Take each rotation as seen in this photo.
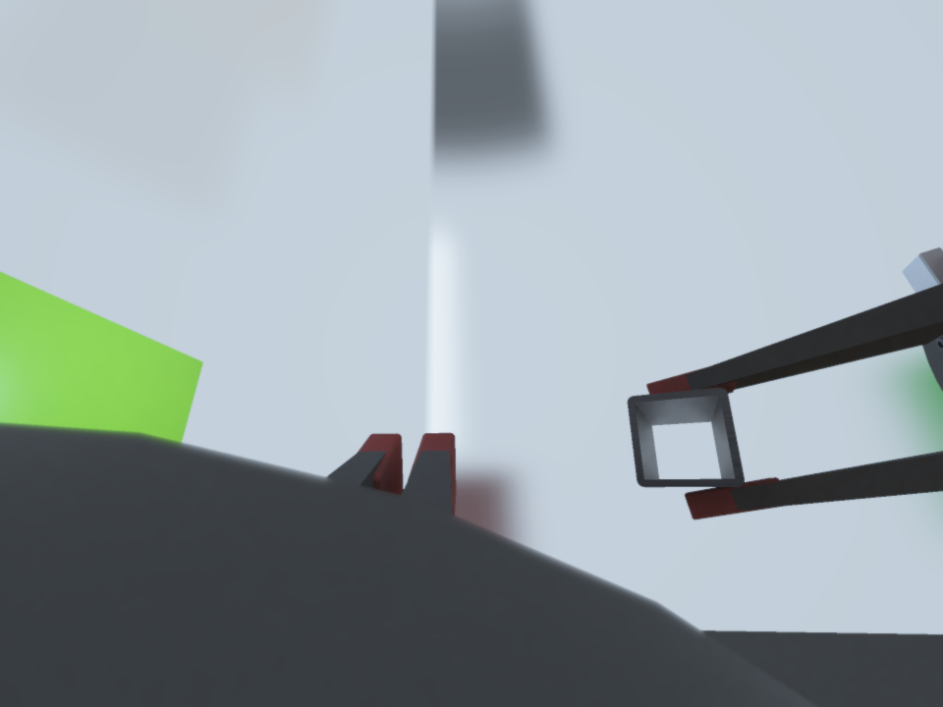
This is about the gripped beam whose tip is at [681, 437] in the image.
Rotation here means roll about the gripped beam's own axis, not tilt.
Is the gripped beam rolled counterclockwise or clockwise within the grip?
Clockwise
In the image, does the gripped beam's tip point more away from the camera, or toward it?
Toward
